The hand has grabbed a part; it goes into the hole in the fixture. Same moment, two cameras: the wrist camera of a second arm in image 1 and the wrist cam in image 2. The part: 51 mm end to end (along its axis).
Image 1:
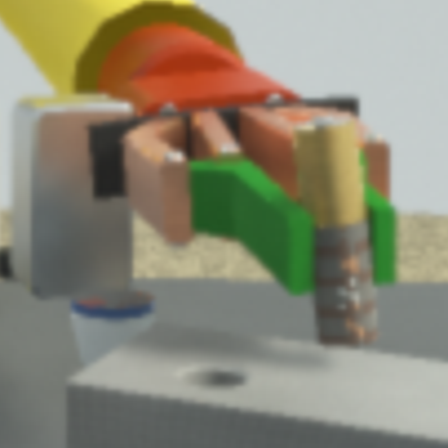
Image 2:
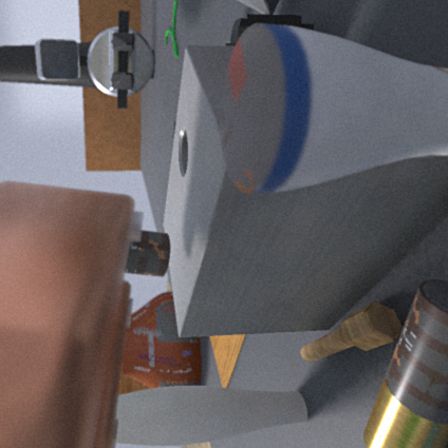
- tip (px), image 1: (348, 339)
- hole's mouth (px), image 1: (213, 375)
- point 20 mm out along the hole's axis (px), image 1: (216, 287)
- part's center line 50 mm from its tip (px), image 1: (322, 122)
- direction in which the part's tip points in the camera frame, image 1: [0.18, 0.93, 0.33]
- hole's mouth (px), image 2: (182, 151)
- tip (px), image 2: (165, 254)
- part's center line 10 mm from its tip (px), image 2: (135, 251)
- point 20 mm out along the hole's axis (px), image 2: (121, 152)
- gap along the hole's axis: 6.1 mm
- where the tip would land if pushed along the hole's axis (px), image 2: (183, 254)
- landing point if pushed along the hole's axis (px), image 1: (346, 364)
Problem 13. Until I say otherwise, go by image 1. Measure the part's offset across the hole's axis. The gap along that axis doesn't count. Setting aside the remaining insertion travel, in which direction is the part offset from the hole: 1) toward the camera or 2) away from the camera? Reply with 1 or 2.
2
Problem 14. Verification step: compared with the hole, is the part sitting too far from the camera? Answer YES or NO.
YES
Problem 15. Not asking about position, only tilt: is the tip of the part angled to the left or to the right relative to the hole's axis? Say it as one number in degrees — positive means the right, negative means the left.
10
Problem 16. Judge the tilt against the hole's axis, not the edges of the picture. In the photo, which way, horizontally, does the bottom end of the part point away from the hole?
Right
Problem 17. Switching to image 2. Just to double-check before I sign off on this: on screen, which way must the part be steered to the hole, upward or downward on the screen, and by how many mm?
Upward, 33.7 mm
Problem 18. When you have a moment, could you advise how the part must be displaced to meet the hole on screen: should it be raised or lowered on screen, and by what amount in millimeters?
Raised, 33.7 mm
